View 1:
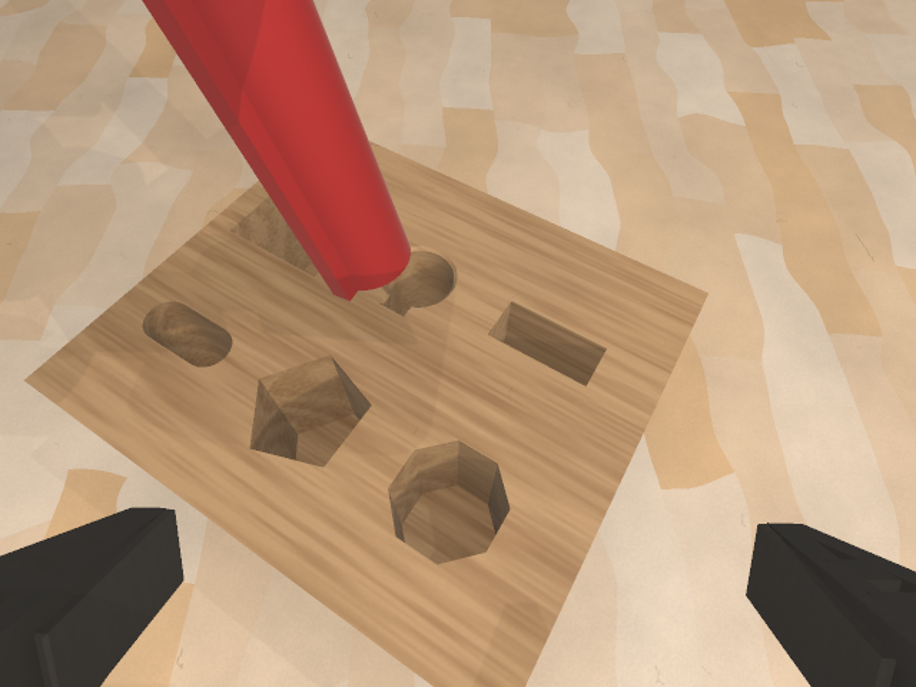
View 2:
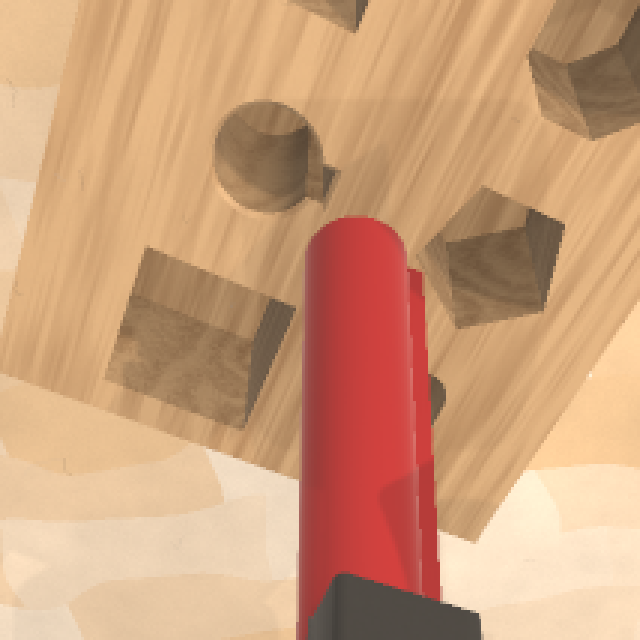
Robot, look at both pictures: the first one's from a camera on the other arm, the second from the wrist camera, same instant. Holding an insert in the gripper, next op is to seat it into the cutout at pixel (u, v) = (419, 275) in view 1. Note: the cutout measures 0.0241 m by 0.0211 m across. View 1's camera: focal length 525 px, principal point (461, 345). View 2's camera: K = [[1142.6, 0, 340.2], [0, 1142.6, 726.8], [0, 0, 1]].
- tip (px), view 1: (372, 260)
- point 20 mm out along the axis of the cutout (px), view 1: (414, 229)
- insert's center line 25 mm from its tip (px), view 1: (332, 178)
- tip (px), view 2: (355, 259)
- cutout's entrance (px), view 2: (266, 162)
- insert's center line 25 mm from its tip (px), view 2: (356, 353)
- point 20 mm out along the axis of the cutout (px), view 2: (260, 207)
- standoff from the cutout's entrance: 27.2 mm
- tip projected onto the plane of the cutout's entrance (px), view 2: (355, 195)
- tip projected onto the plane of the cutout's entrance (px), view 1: (385, 322)

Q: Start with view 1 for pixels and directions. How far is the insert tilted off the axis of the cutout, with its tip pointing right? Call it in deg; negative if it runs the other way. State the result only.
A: 11

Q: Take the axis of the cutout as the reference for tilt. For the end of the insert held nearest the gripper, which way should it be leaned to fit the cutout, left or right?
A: right

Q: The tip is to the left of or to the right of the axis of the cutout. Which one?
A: left

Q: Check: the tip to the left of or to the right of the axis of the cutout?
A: left

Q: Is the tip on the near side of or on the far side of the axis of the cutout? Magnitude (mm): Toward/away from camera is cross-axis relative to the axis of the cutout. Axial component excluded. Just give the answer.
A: 14.9 mm to the near side

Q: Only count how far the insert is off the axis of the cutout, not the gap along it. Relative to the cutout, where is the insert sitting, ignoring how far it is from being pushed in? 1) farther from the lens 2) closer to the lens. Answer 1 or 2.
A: 2

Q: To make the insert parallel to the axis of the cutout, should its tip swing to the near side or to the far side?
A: far side

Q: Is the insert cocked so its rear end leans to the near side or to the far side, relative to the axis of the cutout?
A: far side

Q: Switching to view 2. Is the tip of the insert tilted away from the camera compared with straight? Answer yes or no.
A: no

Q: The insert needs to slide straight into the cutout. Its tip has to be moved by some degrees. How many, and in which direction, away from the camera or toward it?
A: 12 degrees, away from the camera.

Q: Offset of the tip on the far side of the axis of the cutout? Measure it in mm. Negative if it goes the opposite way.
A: 5.1

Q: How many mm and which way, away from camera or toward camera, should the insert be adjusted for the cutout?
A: 5.1 mm toward the camera.
